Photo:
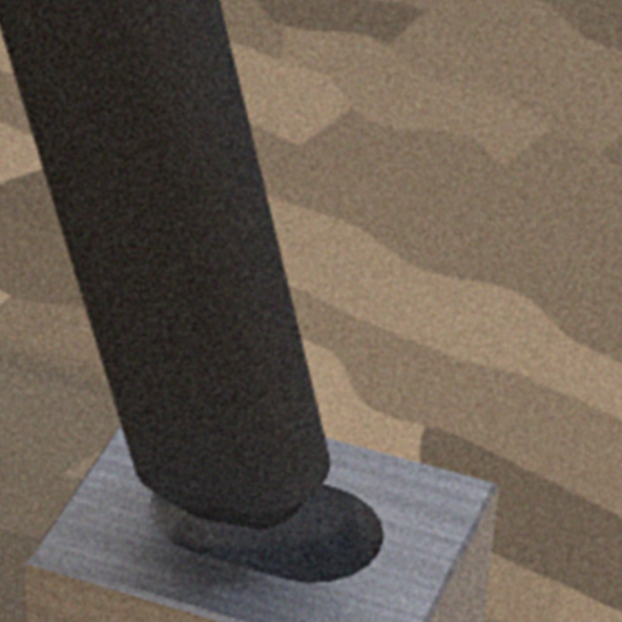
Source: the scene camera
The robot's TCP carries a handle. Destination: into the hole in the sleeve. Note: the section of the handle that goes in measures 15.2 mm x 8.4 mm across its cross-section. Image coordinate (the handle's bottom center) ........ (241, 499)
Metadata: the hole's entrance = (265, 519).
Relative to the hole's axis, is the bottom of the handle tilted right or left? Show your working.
Bottom at (241, 499)
30 mm back along its center line: (159, 198)
If it were straight, that would be at (255, 168)
The difference has a component of 93.6 px left
At about 14.63 px/mm, that's 93.6 / 14.63 = 6.4 mm
Its top leans asin(6.4 / 30) = 12° that way, so its bottom points right
=> right
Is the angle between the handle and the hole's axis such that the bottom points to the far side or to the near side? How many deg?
far side, 6°
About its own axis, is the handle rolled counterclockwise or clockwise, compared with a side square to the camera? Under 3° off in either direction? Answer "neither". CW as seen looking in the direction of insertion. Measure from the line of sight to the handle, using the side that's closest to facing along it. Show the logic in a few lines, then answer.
Across its bottom, its midline runs from (187, 490) to (297, 508)
Square to the camera, that would run from (183, 515) to (300, 483)
So it's rolled about 33° clockwise
=> clockwise
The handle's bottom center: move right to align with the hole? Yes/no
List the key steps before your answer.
Bottom at (241, 499), hole at (265, 519)
Gap along the axis ≈ 1.5 mm
Pushed straight in, it lands at (241, 514)
Its miss has a component of 25.1 px left
Scale that way ≈ 13.35 px/mm
Offset = 25.1 / 13.35 = 1.9 mm
=> yes
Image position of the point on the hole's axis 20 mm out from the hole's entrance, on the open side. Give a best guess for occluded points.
(276, 307)
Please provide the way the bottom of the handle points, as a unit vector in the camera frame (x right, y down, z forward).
[0.22, 0.73, 0.64]
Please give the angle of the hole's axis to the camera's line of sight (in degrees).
49°
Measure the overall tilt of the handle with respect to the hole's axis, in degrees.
14°
